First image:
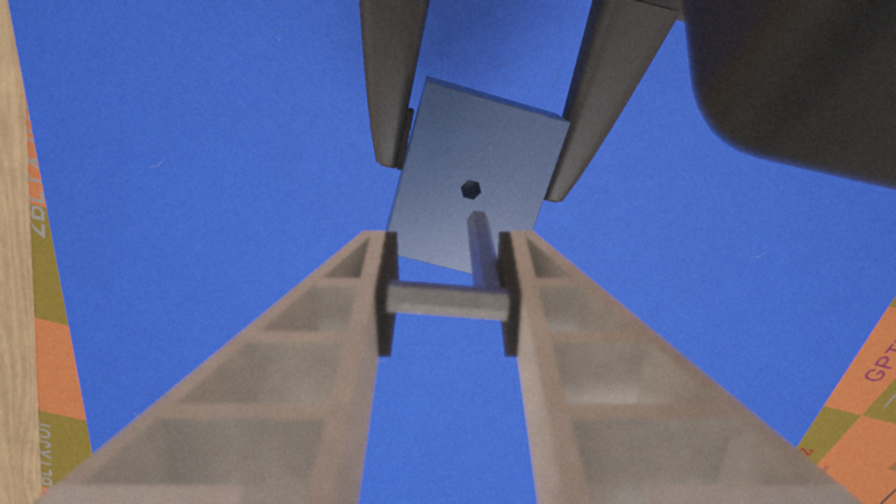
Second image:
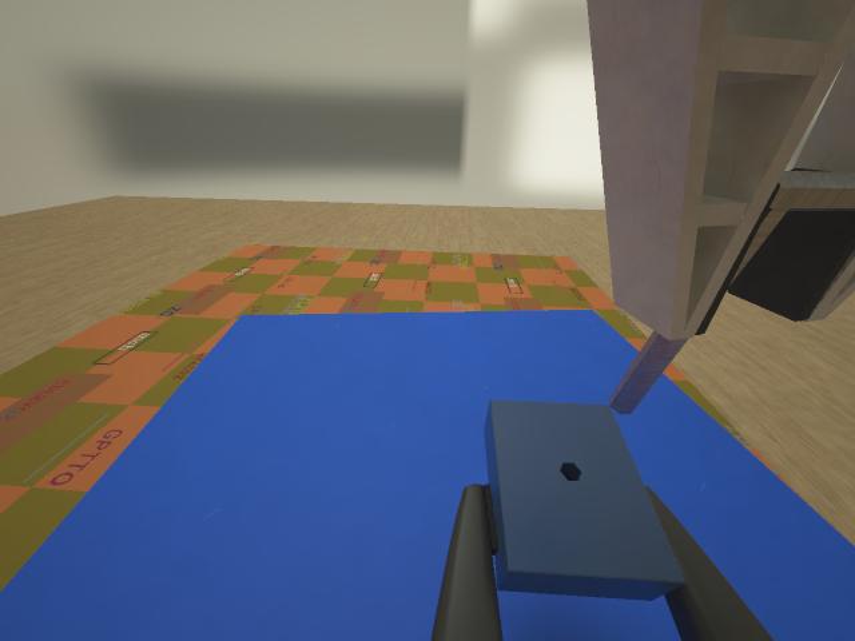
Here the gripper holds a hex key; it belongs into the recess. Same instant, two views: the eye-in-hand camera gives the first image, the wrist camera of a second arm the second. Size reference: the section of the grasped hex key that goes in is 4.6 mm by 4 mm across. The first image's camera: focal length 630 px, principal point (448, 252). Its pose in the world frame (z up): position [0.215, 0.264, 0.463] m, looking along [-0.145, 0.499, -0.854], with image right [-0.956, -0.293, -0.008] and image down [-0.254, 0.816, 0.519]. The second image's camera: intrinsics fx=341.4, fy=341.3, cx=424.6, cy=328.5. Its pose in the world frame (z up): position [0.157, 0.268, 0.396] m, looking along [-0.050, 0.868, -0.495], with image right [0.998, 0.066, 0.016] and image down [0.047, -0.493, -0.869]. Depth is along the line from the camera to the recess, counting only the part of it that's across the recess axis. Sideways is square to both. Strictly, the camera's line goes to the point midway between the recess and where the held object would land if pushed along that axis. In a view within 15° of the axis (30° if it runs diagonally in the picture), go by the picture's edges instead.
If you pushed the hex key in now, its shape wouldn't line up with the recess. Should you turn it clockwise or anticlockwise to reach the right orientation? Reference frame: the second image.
Turn it clockwise.

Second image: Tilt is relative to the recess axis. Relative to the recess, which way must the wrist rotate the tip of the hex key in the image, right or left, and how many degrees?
Right, 2 degrees

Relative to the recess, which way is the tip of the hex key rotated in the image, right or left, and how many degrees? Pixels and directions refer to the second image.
Left, 2 degrees

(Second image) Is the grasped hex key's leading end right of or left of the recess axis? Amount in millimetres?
Right, 1.4 mm
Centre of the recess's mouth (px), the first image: (471, 189)
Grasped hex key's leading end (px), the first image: (477, 220)
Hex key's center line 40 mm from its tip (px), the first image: (490, 300)
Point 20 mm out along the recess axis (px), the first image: (478, 213)
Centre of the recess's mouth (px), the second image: (570, 471)
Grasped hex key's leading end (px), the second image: (619, 406)
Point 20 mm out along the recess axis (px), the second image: (597, 426)
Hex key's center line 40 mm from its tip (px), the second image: (765, 201)
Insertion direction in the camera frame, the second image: [0.00, 0.75, 0.66]
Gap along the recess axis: 28.1 mm
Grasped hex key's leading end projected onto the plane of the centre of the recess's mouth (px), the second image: (576, 474)
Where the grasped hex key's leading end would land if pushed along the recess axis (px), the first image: (466, 185)

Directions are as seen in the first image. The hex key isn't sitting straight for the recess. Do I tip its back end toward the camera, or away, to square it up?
Away

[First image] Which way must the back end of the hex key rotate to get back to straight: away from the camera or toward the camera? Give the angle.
Away from the camera, 2°

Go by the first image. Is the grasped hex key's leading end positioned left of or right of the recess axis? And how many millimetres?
Left, 0.7 mm

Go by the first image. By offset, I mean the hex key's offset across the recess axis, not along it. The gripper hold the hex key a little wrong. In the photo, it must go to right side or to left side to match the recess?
Right side
